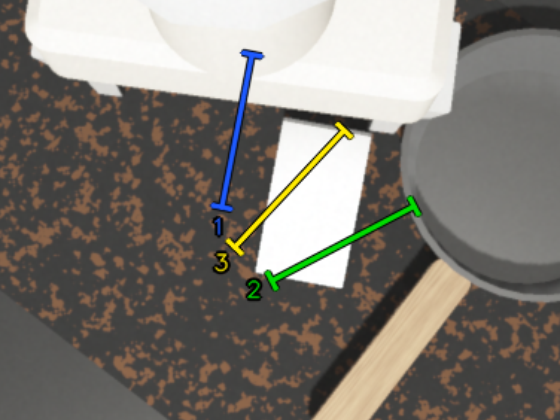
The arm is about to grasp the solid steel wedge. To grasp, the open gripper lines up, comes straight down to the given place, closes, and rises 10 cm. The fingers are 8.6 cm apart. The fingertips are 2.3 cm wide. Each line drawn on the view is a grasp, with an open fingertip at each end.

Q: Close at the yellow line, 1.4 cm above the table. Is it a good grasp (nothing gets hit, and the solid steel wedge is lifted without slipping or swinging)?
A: No
